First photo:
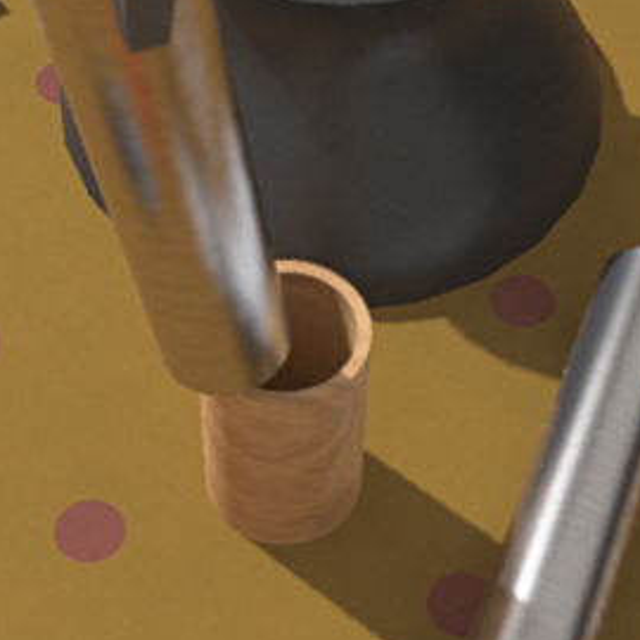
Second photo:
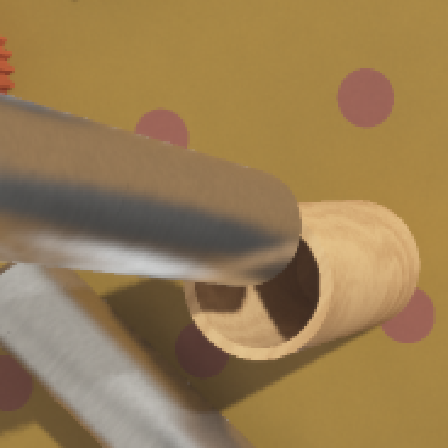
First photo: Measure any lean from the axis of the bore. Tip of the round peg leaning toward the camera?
No

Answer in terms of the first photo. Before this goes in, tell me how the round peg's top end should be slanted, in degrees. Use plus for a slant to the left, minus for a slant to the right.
-7°

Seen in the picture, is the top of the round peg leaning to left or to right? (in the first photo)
left

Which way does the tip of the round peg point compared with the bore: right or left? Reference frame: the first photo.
Right

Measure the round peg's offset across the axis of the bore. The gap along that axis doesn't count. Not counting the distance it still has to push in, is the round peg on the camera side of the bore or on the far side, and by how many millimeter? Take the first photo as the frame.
On the camera side, 3.4 mm.

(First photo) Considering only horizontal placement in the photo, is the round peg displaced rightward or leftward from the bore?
It's displaced leftward.

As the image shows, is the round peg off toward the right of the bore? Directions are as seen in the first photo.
No
